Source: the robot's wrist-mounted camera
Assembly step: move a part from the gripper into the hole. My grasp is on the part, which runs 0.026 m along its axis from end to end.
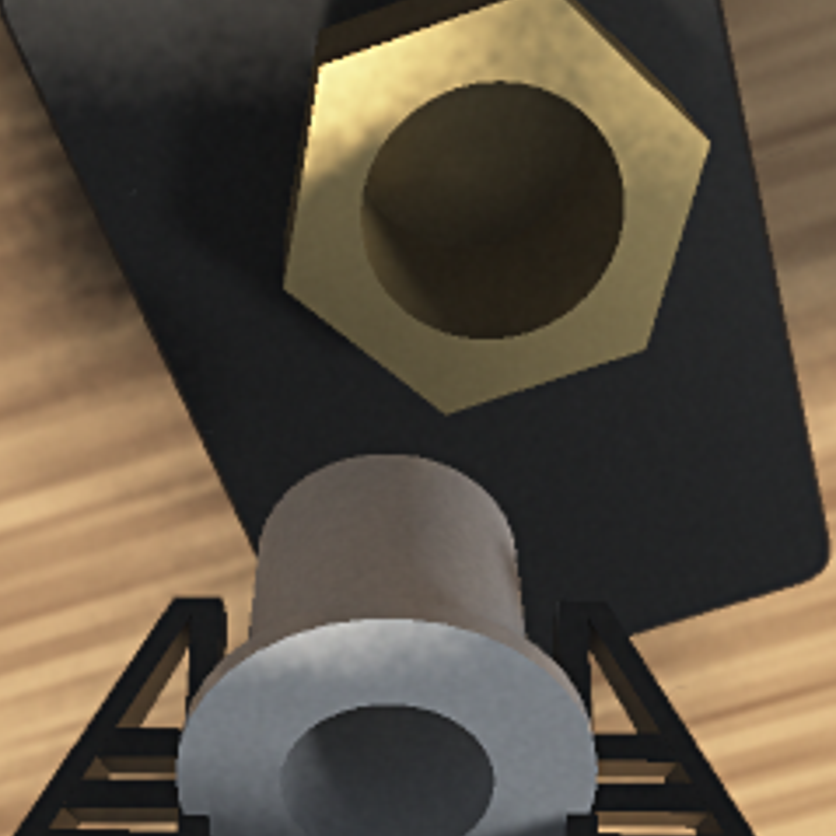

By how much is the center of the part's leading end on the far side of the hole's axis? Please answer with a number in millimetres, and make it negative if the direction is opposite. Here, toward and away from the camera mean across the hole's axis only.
21.6
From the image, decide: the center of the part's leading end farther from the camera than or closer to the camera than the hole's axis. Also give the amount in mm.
farther, 21.6 mm
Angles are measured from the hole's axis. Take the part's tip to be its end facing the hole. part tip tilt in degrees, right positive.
3
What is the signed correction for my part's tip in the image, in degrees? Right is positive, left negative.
-3°
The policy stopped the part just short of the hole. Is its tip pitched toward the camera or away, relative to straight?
Its tip is pitched toward the camera.
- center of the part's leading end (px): [387, 564]
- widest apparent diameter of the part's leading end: 257 px
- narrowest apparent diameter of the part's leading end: 209 px
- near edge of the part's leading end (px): [362, 455]
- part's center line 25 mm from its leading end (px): [387, 775]
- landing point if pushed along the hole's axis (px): [378, 471]
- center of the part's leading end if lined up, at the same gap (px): [516, 290]
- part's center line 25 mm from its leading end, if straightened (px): [405, 762]
